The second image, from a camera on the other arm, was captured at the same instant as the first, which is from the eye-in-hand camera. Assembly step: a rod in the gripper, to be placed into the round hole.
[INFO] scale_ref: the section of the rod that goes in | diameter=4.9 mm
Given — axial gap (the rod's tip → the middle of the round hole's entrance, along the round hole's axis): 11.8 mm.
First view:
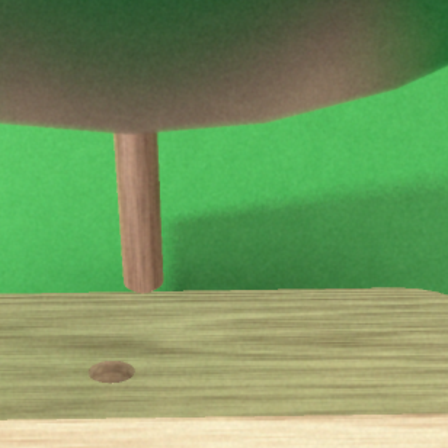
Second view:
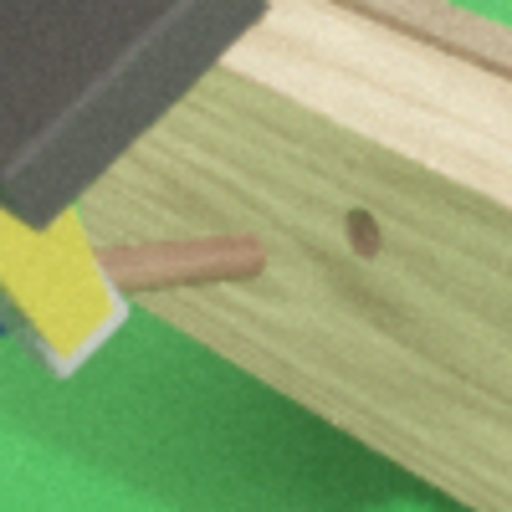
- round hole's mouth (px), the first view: [111, 371]
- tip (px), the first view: [143, 284]
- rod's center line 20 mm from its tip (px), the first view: [135, 140]
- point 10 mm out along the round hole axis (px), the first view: [109, 300]
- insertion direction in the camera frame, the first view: [0.02, 0.93, 0.36]
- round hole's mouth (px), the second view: [362, 233]
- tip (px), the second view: [253, 255]
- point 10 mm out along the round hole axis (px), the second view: [292, 259]
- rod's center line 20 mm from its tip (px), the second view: [109, 272]
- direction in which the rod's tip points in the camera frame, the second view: [0.69, -0.11, 0.71]
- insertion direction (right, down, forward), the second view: [0.75, -0.30, 0.59]
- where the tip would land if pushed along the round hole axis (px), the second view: [336, 225]
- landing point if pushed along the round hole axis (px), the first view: [144, 368]
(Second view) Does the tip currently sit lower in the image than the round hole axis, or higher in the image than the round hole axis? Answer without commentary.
higher
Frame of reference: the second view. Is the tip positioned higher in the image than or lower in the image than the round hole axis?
higher
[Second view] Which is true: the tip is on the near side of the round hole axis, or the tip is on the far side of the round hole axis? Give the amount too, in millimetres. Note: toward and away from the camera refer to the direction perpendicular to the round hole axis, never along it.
far side, 4.0 mm
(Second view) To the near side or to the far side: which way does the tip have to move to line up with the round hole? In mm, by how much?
near side, 4.0 mm
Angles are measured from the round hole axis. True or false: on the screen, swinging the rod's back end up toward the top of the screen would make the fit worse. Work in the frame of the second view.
True
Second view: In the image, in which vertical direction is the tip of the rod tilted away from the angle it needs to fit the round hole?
Down
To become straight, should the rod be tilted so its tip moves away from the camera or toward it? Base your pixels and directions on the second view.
It should be tilted so its tip moves toward the camera.
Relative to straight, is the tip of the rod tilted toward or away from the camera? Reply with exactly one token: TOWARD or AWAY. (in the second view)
AWAY
